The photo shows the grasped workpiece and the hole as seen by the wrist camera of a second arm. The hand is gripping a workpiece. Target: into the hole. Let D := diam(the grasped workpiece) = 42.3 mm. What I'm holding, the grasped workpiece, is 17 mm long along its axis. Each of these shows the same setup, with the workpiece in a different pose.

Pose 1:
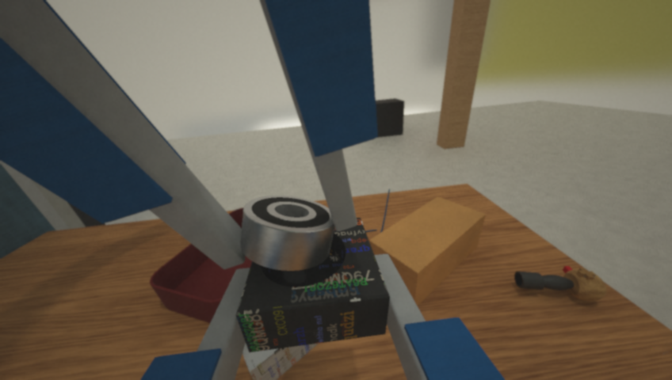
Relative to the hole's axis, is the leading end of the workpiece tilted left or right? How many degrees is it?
15° left

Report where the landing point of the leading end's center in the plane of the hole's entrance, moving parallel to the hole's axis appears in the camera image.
x=288, y=253

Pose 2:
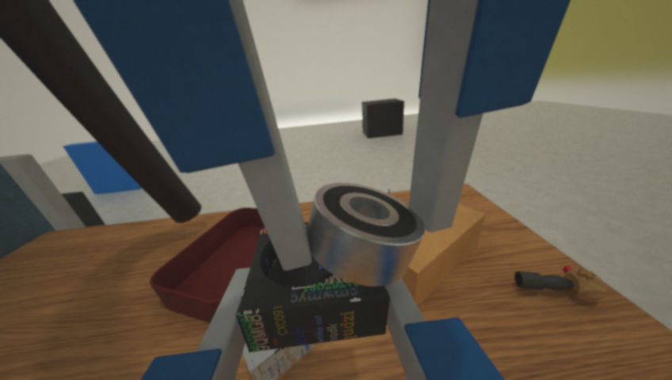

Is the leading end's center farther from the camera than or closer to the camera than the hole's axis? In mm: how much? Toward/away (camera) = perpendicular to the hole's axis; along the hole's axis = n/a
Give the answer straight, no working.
17.0 mm closer

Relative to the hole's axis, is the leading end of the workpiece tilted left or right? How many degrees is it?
15° left

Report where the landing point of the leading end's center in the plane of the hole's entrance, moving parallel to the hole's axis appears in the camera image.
x=356, y=274

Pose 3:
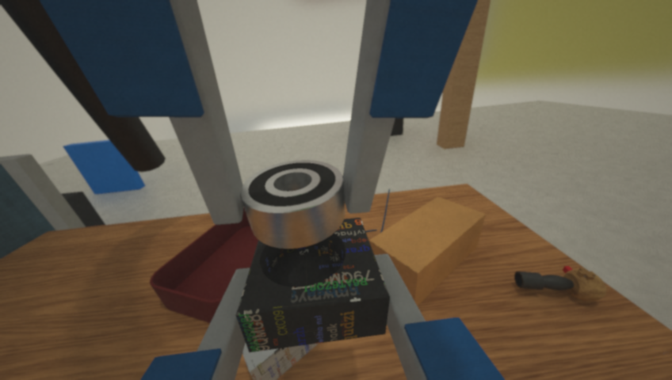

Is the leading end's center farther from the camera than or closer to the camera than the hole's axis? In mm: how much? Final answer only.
0.0 mm

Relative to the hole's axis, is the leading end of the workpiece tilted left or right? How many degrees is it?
3° right

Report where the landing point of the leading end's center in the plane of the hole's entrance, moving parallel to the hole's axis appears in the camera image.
x=303, y=251

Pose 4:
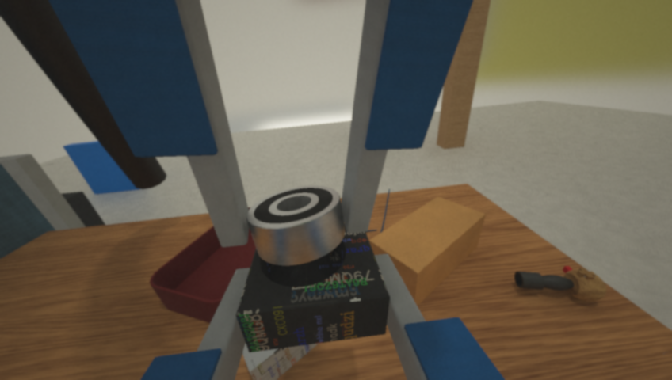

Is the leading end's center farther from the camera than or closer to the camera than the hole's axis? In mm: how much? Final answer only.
0.0 mm

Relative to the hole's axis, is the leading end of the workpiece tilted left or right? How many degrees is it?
6° right

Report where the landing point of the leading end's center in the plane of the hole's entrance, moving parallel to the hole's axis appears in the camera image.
x=303, y=251

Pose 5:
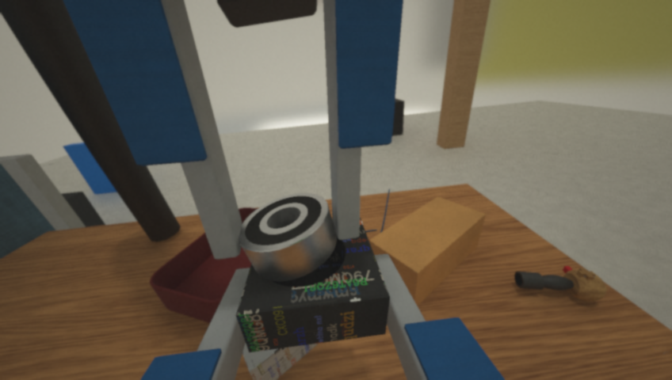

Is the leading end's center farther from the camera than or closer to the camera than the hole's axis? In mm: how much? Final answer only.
0.9 mm farther

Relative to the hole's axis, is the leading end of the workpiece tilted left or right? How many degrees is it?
12° right

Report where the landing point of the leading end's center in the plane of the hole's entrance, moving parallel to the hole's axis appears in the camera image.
x=296, y=251

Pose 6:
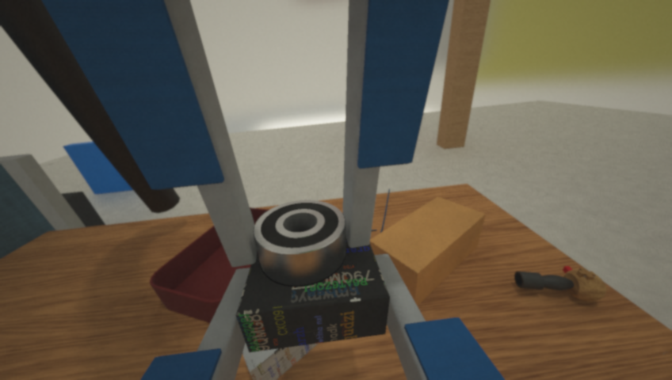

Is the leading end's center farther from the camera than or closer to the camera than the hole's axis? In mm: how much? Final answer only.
0.1 mm closer

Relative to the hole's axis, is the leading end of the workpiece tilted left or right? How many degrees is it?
0°

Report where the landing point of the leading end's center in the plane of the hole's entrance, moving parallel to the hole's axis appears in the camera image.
x=303, y=251

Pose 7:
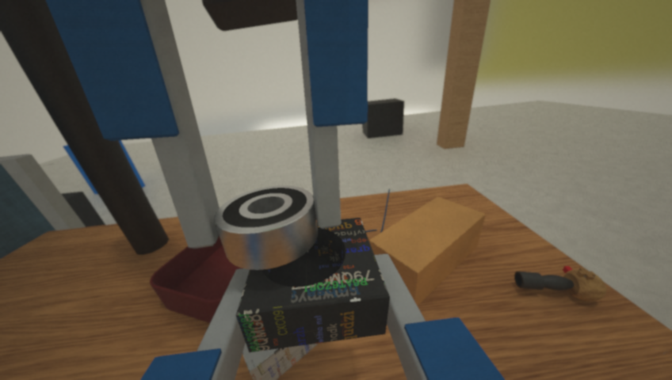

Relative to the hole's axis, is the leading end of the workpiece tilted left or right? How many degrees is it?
2° right

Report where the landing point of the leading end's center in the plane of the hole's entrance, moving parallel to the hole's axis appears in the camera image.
x=277, y=254

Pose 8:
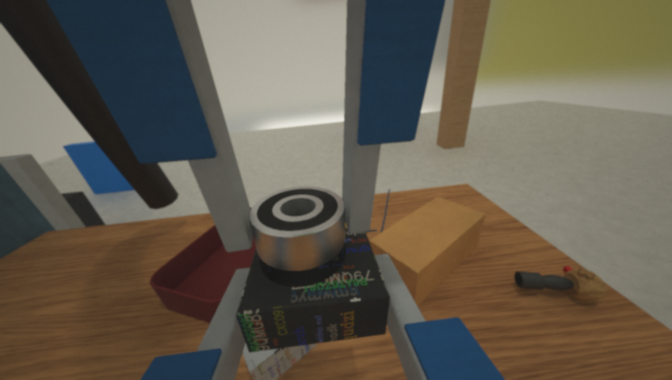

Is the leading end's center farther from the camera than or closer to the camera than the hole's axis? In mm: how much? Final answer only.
0.0 mm

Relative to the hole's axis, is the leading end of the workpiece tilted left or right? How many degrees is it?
0°

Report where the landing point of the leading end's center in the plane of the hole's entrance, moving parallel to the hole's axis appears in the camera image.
x=303, y=251
